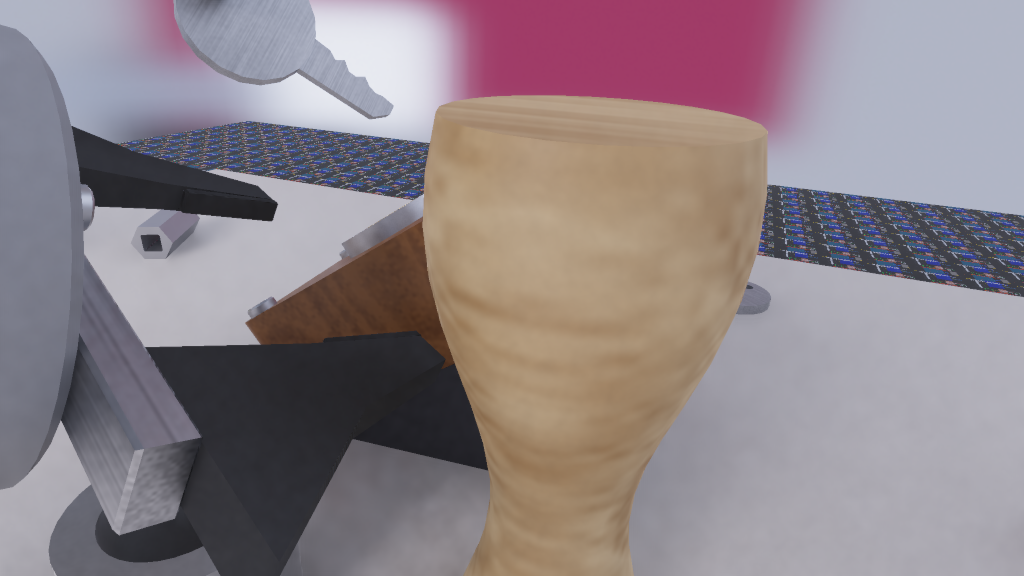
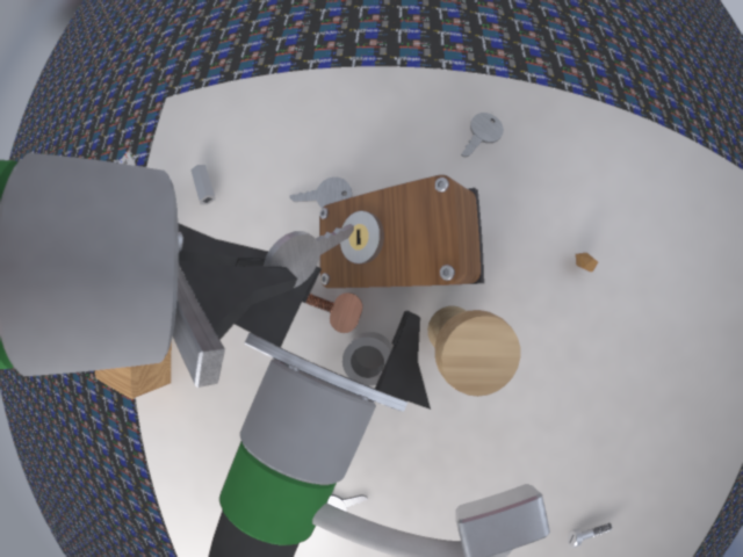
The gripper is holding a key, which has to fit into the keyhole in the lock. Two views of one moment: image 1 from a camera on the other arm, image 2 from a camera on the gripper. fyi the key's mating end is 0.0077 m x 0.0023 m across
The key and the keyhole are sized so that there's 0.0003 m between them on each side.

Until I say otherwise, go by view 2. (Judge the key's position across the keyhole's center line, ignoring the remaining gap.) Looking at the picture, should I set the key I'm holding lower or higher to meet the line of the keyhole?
lower
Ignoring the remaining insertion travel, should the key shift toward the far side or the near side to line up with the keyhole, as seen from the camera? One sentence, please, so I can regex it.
It should shift toward the far side.
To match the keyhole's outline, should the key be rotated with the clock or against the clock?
against
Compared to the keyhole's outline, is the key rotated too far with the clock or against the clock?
with
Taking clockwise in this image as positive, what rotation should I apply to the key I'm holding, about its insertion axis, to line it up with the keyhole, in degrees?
-35°
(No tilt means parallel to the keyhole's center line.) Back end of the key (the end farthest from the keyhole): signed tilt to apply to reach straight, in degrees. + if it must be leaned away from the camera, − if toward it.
-7°
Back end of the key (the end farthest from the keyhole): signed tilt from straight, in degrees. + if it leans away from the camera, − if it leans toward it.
7°
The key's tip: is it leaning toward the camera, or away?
toward
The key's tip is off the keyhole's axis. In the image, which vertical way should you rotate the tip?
Down
